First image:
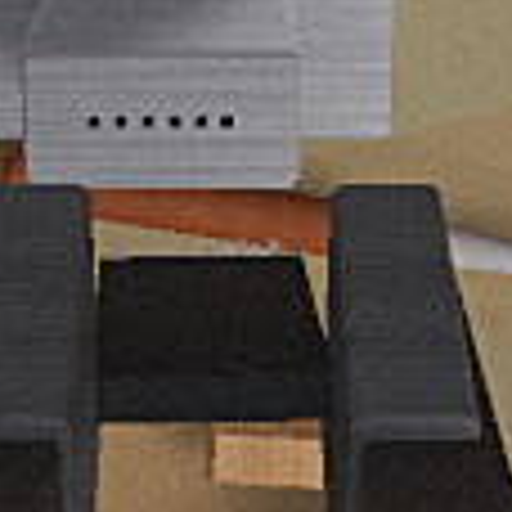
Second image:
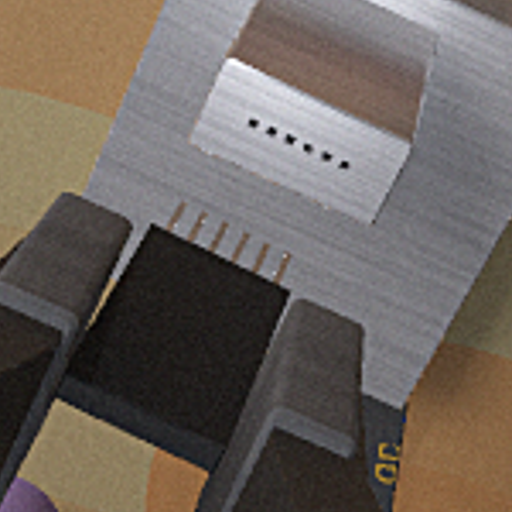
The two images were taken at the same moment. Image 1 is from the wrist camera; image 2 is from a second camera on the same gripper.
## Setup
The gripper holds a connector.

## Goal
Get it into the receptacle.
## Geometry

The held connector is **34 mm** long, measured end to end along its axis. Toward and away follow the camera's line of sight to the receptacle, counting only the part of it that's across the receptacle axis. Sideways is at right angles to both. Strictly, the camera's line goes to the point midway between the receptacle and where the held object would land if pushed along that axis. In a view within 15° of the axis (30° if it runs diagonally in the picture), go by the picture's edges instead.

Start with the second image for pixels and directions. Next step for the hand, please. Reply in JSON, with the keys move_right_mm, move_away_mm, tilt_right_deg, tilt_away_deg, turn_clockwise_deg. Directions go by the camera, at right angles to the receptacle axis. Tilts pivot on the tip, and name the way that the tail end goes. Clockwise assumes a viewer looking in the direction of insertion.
{"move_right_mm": 3.4, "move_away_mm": 2.9, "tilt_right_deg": 3, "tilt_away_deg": -2, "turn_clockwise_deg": 0}
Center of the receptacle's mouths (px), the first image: [160, 121]
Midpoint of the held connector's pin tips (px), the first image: [196, 246]
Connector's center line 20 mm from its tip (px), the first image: [206, 330]
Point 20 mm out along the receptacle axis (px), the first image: [155, 187]
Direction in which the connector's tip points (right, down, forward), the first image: [-0.05, -0.34, 0.94]
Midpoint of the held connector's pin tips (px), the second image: [235, 230]
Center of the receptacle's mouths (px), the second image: [299, 144]
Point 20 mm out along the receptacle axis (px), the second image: [269, 226]
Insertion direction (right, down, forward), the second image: [0.11, -0.40, 0.91]
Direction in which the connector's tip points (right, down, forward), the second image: [0.17, -0.40, 0.90]
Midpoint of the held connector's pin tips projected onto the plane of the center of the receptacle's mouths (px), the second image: [281, 116]
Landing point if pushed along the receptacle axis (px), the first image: [198, 147]
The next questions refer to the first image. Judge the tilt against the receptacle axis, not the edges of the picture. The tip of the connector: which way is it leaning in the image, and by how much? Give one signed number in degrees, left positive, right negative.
3°
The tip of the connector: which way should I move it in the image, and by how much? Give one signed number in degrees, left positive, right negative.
-3°
